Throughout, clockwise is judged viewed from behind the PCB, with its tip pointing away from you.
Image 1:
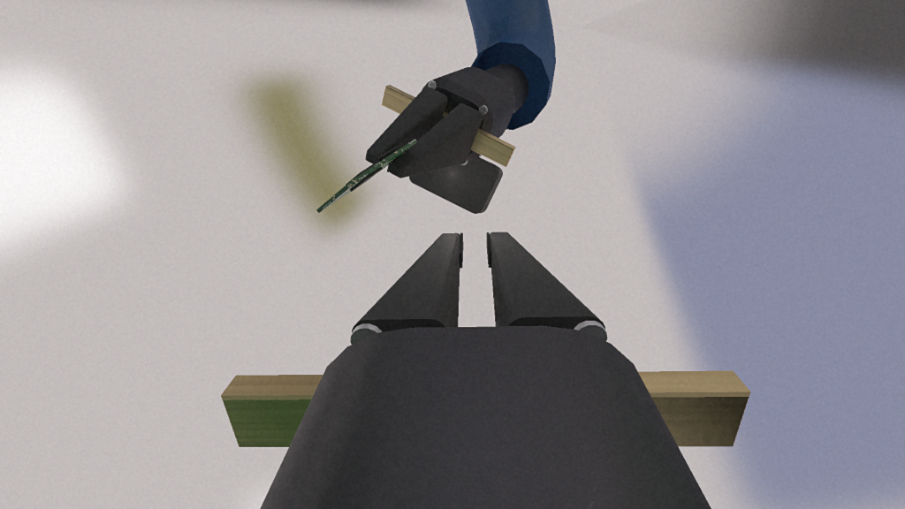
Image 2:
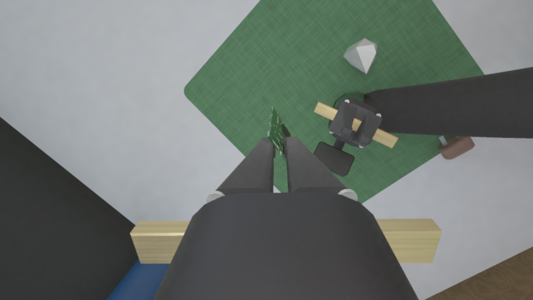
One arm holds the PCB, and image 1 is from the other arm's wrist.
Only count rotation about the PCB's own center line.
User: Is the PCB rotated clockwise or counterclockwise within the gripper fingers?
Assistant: Counterclockwise
